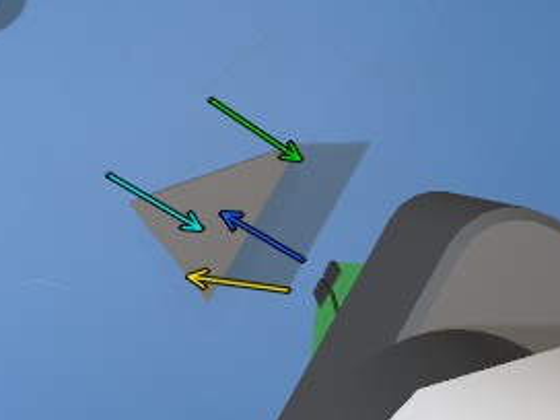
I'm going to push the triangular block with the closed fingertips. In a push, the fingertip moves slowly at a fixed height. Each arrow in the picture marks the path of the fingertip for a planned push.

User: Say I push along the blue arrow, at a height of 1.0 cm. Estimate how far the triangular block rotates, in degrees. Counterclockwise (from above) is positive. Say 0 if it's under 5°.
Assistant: 0
